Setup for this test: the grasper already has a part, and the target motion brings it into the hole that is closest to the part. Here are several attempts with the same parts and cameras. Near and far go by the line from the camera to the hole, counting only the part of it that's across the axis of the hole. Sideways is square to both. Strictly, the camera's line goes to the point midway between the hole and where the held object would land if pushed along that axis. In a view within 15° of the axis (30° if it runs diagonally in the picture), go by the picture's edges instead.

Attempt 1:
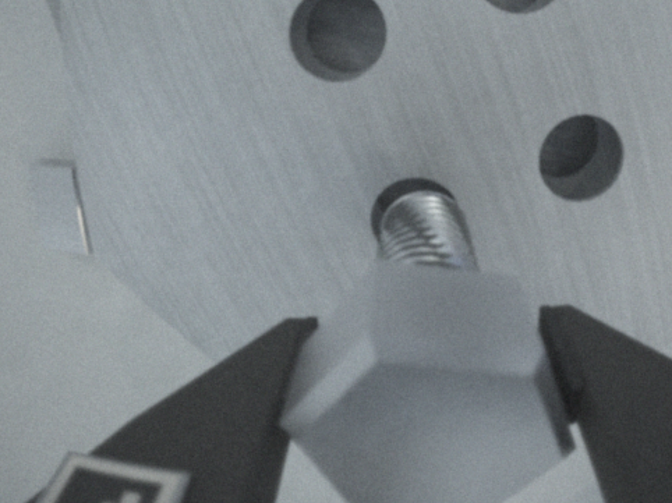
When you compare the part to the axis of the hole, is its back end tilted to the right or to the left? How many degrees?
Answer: 0°
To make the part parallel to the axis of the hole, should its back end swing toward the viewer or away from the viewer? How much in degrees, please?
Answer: 0°
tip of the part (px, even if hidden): (424, 231)
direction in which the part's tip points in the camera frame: [-0.03, -0.33, 0.94]

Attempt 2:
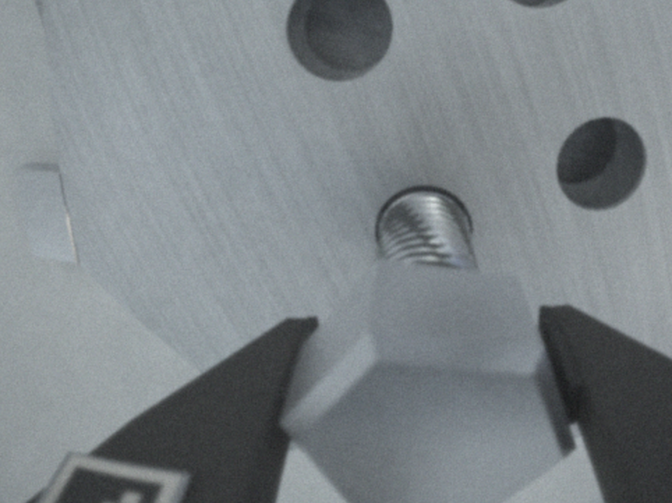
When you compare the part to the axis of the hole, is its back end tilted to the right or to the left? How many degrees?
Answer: 0°
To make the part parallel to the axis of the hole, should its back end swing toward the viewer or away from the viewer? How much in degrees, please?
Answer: 0°
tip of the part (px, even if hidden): (423, 231)
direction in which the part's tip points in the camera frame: [-0.03, -0.33, 0.94]

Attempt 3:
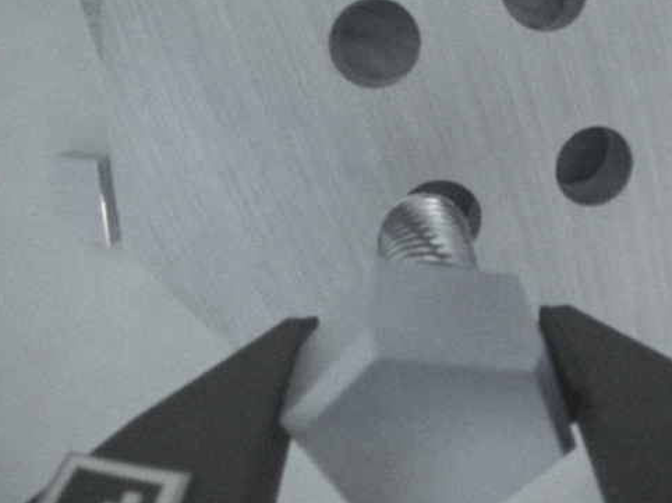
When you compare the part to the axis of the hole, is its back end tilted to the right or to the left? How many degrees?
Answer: 0°
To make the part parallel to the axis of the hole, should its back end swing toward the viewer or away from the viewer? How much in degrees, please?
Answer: 0°
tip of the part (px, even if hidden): (423, 233)
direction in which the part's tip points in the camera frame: [-0.03, -0.31, 0.95]

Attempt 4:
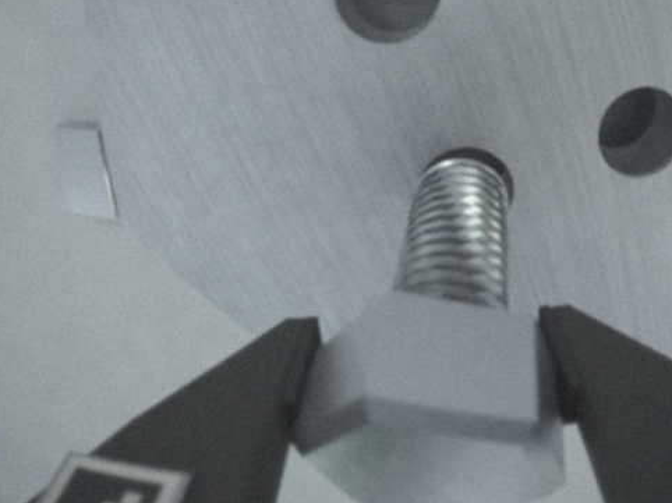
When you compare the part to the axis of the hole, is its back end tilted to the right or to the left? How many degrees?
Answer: left, 5°
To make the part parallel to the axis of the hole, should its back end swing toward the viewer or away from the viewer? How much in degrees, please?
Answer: toward, 8°
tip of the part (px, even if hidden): (461, 196)
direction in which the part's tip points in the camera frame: [0.11, -0.55, 0.83]

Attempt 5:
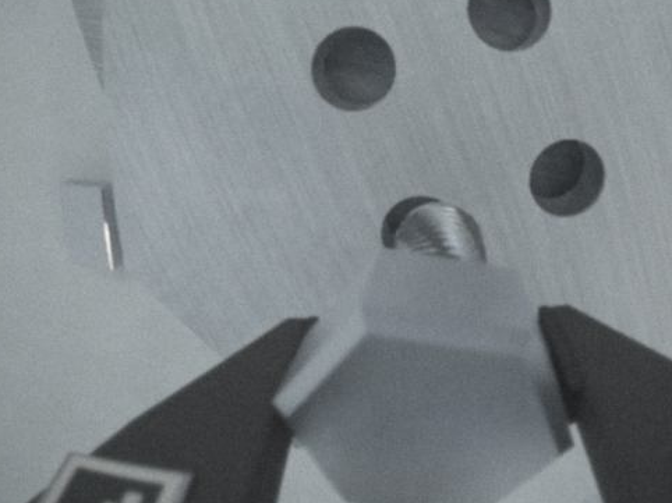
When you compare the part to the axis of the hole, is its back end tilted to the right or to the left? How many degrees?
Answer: left, 4°
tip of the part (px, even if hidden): (439, 243)
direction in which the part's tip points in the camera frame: [0.05, -0.25, 0.97]

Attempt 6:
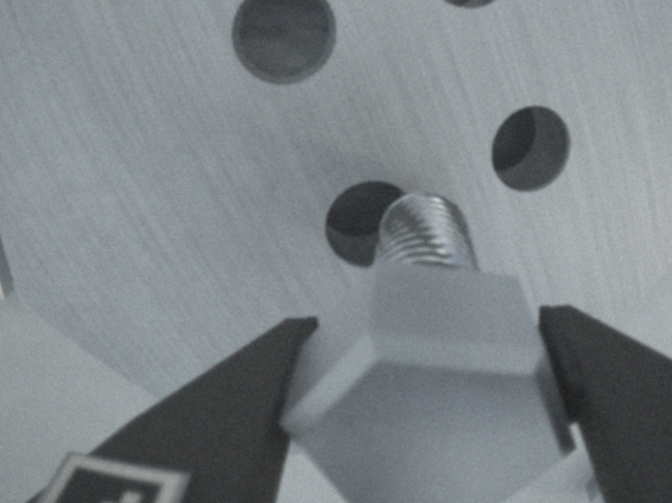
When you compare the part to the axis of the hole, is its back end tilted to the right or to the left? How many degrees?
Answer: left, 13°
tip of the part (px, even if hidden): (423, 231)
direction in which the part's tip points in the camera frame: [-0.03, -0.33, 0.94]

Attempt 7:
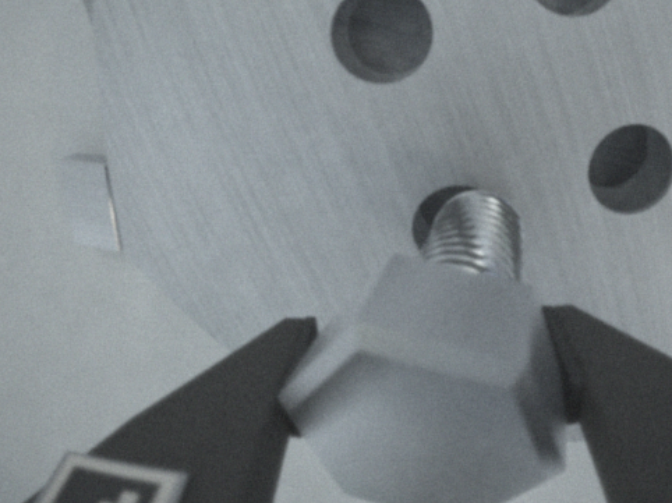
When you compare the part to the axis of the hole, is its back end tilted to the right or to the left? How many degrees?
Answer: left, 9°
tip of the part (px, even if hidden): (479, 230)
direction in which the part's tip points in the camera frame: [0.20, -0.33, 0.92]

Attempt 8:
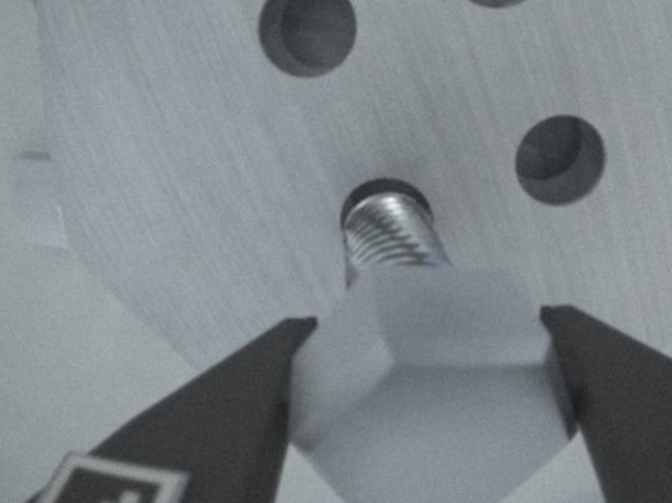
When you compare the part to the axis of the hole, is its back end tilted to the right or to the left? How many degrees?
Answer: right, 9°
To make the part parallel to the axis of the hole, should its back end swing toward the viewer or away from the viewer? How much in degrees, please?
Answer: away, 2°
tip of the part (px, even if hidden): (387, 233)
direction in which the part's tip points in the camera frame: [-0.18, -0.32, 0.93]
